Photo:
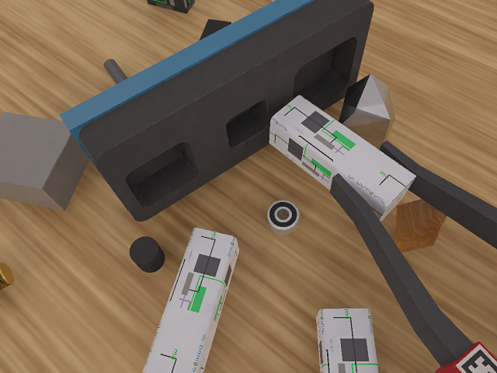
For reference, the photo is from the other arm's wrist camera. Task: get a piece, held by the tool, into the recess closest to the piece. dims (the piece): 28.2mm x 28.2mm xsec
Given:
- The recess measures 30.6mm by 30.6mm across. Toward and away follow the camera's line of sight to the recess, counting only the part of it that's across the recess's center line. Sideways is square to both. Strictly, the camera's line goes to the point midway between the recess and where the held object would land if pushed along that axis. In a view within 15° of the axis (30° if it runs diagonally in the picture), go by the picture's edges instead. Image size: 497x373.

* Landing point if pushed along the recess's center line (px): [274, 109]
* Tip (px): [284, 119]
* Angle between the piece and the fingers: 10°
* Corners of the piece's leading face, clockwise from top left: [270, 117], [301, 92], [297, 121], [268, 145]
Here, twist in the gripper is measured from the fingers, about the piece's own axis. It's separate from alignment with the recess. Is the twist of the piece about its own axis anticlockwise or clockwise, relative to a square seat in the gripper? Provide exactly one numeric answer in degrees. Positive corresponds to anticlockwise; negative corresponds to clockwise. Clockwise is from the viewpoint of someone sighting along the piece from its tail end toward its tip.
-3
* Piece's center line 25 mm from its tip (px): [314, 141]
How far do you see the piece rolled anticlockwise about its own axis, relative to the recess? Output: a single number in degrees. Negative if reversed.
-4
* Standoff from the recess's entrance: 1.06 cm
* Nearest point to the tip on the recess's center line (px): [257, 136]
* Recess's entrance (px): [248, 125]
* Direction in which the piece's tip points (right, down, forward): [-0.71, -0.60, 0.37]
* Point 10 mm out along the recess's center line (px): [257, 135]
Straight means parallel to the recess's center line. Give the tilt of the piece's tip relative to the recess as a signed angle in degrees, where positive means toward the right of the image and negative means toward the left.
-9°
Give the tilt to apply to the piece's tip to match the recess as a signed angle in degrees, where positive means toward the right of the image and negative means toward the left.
+9°
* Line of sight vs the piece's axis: 67°
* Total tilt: 10°
